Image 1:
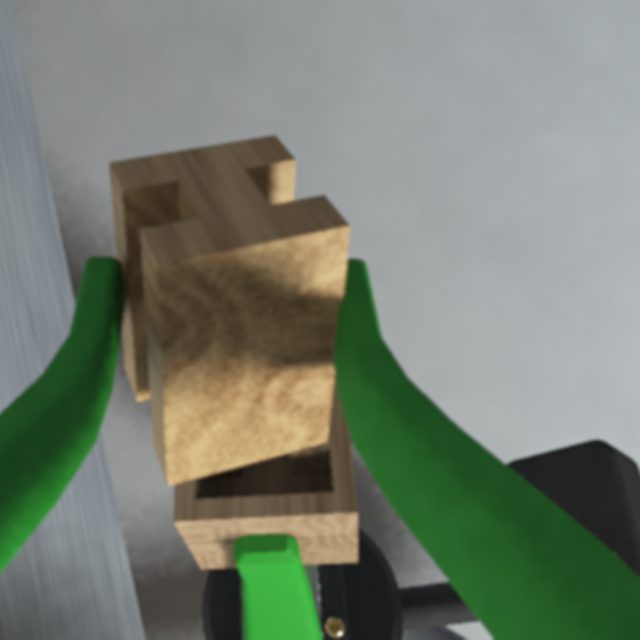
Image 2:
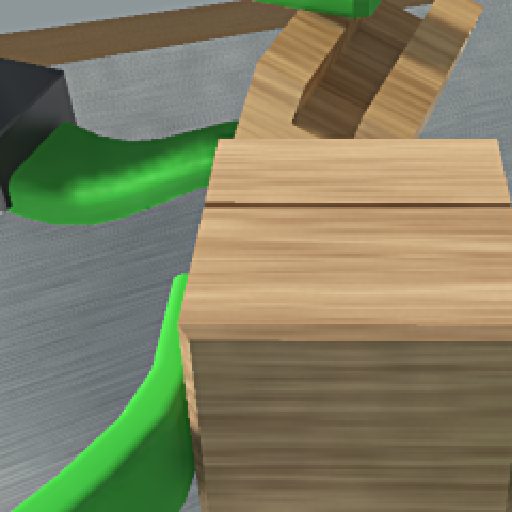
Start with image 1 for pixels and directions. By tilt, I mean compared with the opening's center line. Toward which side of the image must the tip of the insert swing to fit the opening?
Right
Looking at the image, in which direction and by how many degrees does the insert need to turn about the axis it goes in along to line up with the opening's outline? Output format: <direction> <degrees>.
clockwise 20
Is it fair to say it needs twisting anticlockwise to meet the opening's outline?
No
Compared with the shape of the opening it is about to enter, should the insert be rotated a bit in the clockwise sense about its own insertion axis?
Yes
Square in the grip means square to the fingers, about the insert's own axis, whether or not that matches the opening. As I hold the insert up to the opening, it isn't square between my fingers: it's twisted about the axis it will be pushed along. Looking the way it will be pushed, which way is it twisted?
Counterclockwise
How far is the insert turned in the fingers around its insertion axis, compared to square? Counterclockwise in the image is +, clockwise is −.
20°
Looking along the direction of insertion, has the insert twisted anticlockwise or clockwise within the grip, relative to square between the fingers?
anticlockwise
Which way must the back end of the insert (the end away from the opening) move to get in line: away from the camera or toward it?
Toward it
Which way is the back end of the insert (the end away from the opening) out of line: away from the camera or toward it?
Away from the camera
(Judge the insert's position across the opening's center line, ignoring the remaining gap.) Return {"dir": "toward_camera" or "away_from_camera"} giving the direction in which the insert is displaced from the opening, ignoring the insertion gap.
{"dir": "toward_camera"}
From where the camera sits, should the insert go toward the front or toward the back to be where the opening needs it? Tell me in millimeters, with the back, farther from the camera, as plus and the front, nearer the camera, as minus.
+6.3 mm
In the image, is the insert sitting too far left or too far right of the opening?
Left
